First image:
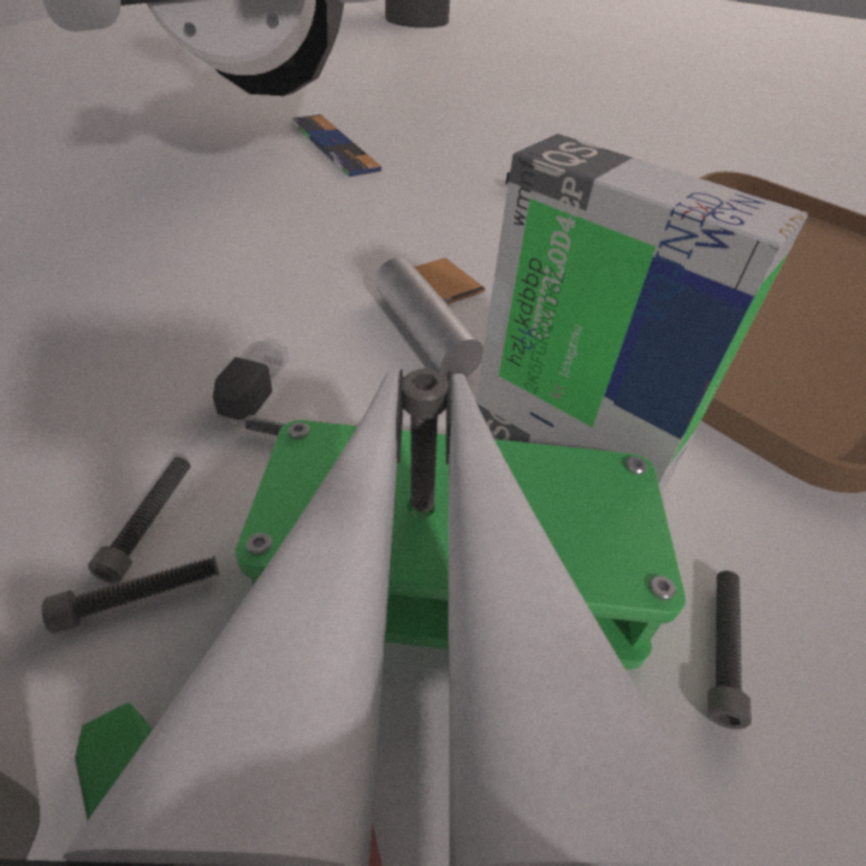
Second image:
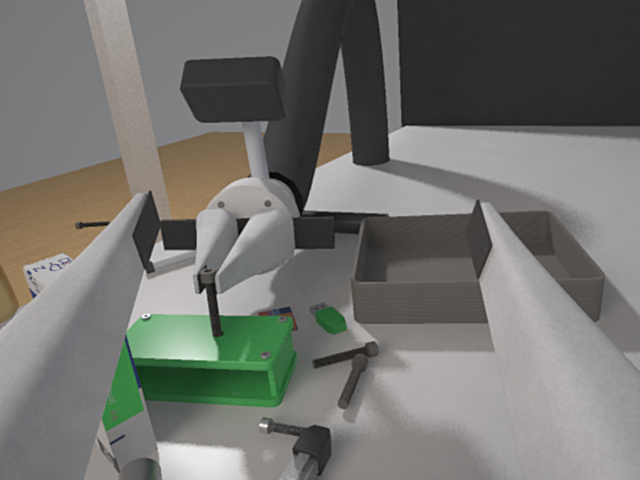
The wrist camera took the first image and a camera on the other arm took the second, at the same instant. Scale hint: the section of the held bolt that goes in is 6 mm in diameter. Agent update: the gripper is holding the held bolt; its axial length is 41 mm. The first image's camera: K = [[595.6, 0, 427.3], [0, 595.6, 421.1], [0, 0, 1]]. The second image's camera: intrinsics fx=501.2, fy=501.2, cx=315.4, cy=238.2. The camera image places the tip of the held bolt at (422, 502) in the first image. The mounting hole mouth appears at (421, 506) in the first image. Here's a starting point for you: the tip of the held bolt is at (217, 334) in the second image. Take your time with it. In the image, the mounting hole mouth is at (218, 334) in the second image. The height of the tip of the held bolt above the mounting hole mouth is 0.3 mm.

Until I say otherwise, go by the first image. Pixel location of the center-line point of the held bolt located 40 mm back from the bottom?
(424, 384)

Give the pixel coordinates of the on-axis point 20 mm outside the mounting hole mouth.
(425, 451)

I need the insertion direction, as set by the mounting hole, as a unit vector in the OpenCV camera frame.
[-0.05, 0.71, 0.70]

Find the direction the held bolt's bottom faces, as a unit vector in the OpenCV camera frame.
[-0.02, 0.69, 0.73]

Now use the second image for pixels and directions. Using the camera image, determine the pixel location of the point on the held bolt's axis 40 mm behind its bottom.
(208, 271)

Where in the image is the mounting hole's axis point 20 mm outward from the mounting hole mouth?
(212, 304)

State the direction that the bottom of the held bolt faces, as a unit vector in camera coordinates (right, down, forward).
[0.06, 0.94, 0.34]

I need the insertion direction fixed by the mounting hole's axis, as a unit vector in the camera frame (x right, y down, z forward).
[0.10, 0.93, 0.37]

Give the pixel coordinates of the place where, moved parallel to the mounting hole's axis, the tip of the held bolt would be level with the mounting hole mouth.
(217, 334)

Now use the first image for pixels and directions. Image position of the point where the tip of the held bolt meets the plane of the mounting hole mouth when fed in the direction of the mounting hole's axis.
(422, 503)

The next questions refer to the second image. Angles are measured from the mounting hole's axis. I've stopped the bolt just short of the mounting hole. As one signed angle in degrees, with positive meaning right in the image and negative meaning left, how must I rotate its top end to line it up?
-3°

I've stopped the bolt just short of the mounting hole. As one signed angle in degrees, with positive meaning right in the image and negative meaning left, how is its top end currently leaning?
3°

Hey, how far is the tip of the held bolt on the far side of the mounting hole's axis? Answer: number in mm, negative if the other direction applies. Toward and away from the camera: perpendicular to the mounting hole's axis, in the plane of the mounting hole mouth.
-0.7

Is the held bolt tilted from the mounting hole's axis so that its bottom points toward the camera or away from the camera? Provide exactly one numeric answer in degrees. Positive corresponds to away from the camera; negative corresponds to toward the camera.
-1

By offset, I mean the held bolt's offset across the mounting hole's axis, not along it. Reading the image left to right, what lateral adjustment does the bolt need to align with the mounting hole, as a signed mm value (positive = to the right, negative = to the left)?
+0.7 mm

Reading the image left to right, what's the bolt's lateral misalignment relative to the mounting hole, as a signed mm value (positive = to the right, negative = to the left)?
-0.7 mm
